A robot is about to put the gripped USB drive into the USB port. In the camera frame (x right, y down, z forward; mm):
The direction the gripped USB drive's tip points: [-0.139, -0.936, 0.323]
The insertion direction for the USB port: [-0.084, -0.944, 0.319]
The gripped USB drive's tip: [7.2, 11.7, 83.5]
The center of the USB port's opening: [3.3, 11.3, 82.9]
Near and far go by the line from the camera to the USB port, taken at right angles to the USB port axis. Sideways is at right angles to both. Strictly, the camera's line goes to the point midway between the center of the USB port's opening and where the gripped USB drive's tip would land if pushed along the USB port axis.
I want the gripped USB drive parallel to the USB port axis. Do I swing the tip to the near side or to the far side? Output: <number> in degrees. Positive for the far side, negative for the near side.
0

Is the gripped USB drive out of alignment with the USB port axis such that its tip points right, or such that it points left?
Left

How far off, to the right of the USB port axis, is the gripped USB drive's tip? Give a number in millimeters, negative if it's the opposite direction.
3.8

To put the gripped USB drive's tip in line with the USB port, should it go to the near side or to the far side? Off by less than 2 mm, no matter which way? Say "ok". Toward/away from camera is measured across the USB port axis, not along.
ok
